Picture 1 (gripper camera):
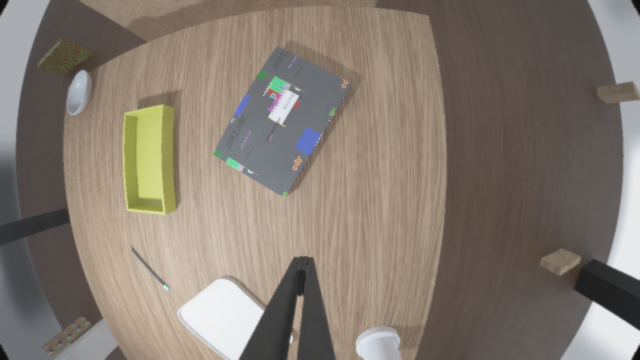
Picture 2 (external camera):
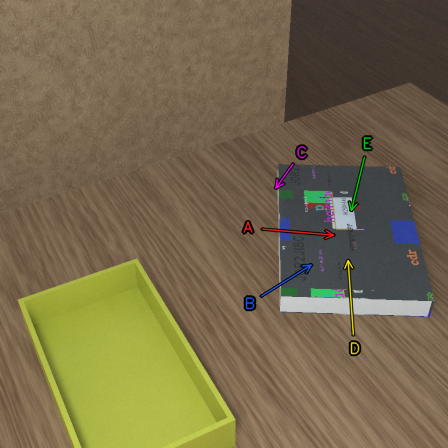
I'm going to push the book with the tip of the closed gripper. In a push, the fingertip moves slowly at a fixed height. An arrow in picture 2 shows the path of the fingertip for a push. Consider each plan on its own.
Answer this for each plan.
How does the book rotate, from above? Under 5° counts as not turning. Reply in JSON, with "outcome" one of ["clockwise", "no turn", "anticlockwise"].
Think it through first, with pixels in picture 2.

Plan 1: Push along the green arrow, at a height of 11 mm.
Center of mass: [345, 232]
Path: [364, 156] to [351, 210]
The line of the push goes through the center of mass.
That leaves almost no lever to turn it.
Answer: {"outcome": "no turn"}

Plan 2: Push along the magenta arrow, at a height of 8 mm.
Center of mass: [345, 232]
Path: [293, 163] to [276, 187]
Looking along the push, its line passes 89 mm right of the center of mass.
Pushing on the right turns it counterclockwise.
Answer: {"outcome": "anticlockwise"}

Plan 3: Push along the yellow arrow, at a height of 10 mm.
Center of mass: [345, 232]
Path: [353, 335] to [348, 260]
The line of the push goes through the center of mass.
That leaves almost no lever to turn it.
Answer: {"outcome": "no turn"}

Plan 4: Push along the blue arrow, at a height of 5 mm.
Center of mass: [345, 232]
Path: [261, 296] to [311, 265]
Looking along the push, its line passes 7 mm right of the center of mass.
Pushing on the right turns it counterclockwise.
Answer: {"outcome": "anticlockwise"}
